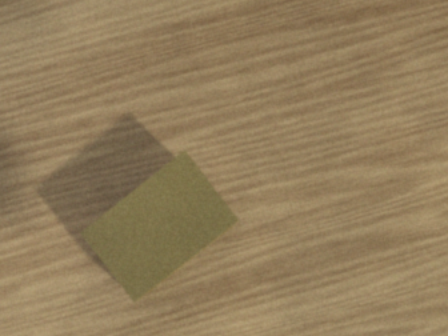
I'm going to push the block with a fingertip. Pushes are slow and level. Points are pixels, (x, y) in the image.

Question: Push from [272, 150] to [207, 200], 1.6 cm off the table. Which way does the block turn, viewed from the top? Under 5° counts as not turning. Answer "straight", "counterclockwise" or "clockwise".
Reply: straight
